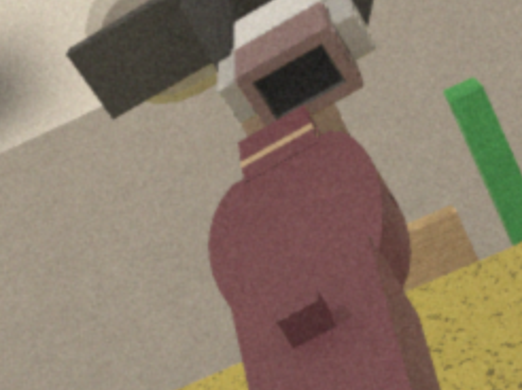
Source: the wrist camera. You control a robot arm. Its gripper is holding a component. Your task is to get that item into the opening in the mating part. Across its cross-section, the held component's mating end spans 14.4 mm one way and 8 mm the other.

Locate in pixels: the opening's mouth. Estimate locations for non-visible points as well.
(299, 82)
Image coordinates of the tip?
(281, 139)
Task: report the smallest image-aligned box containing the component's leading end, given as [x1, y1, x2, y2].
[239, 105, 322, 172]
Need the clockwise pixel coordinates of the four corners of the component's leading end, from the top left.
(239, 141), (303, 105), (322, 137), (259, 172)
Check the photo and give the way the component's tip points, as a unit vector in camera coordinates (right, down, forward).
[-0.05, -0.28, 0.96]
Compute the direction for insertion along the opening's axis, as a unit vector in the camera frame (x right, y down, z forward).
[0.01, -0.32, 0.95]
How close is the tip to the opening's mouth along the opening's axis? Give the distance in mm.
11.0 mm
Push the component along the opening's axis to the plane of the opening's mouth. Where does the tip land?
(278, 114)
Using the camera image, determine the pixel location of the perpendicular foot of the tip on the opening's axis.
(302, 105)
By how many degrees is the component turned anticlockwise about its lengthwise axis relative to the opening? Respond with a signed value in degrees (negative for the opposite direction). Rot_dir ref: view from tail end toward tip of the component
-1
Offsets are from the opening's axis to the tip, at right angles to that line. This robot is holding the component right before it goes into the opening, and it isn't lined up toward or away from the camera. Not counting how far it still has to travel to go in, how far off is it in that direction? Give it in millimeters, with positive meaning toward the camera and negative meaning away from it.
-6.3 mm
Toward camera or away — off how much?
6.3 mm away from the camera.
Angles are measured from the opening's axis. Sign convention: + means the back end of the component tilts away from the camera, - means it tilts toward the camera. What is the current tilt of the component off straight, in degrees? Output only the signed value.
-2
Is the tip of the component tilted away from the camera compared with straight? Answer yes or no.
yes
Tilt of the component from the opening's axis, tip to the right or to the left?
Left
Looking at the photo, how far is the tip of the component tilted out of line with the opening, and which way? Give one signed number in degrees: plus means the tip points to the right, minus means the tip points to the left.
-4°
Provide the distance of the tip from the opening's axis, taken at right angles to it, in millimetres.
8.0 mm
